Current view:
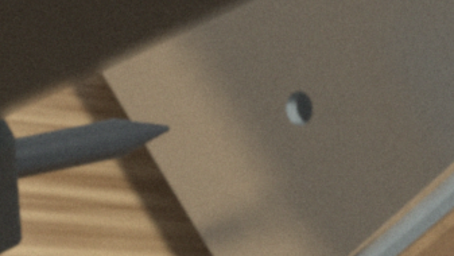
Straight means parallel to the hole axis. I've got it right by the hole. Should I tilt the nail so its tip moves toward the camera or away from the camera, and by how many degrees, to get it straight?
Tip away from the camera, 12.4°

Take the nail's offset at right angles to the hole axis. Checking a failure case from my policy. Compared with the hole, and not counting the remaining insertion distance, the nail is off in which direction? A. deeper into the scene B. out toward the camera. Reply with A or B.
B

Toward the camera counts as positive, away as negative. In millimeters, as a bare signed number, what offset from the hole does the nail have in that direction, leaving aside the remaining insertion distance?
11.9

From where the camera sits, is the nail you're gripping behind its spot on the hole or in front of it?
In front

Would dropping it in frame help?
Yes

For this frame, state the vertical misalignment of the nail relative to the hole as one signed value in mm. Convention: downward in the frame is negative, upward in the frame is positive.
+0.8 mm

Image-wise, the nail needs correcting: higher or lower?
Lower
